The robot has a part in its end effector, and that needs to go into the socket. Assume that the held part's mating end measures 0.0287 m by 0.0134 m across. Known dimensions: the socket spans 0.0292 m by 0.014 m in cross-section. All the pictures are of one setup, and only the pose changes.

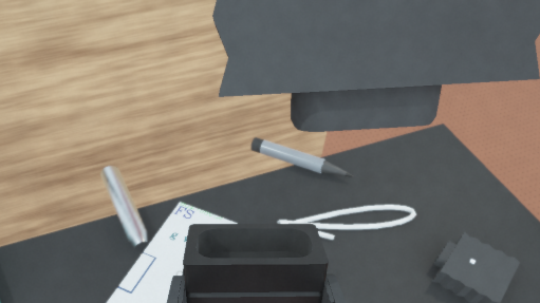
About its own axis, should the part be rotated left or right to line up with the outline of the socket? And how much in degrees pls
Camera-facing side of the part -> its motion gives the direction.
left, 1 degree
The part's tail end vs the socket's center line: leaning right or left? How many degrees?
left, 5 degrees
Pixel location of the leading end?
[360, 124]

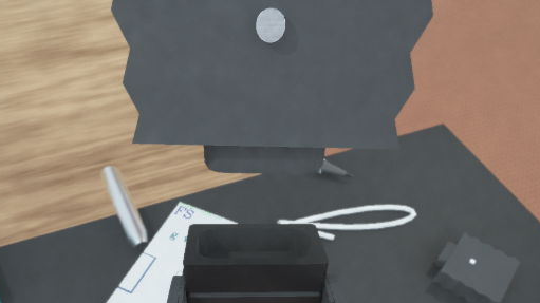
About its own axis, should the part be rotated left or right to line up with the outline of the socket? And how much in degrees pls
right, 3 degrees
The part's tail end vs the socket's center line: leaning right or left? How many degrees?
0 degrees
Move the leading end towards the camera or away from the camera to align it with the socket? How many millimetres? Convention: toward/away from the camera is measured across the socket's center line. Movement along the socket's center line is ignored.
towards, 9 mm
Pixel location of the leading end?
[263, 163]

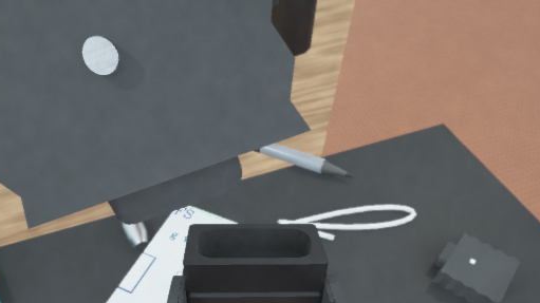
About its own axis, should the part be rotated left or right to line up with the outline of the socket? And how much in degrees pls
left, 2 degrees
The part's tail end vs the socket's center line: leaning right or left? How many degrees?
left, 19 degrees
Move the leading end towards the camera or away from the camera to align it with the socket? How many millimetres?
away, 5 mm
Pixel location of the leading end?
[182, 196]
